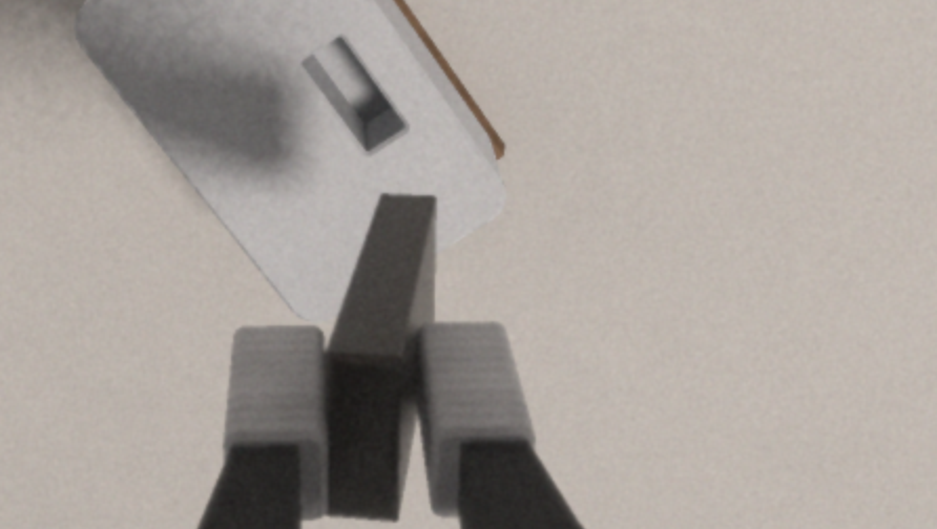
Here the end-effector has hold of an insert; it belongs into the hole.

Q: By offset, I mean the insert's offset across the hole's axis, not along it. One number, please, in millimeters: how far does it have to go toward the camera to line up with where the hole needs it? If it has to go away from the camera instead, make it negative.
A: +7.7 mm
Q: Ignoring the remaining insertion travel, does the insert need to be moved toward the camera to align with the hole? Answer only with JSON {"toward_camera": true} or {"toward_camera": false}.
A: {"toward_camera": true}
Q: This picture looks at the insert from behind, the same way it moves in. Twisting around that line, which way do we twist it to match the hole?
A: Counterclockwise.
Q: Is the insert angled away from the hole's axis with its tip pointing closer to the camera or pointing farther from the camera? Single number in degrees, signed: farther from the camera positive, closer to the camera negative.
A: 5
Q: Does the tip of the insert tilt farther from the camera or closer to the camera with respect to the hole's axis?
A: farther
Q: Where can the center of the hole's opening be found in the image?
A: [353, 96]
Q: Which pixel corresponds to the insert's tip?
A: [408, 257]
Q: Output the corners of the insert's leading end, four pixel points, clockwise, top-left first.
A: [384, 195], [433, 197], [430, 318], [383, 316]
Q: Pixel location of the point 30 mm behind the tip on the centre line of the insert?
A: [373, 393]
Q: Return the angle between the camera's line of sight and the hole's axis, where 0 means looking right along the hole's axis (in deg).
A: 19°
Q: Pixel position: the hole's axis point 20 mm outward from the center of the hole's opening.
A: [356, 157]
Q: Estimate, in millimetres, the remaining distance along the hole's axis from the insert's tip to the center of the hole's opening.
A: 30.1 mm
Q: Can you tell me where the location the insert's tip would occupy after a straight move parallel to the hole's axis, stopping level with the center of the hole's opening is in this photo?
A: [395, 150]
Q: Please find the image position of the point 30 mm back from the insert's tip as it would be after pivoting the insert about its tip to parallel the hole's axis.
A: [427, 420]
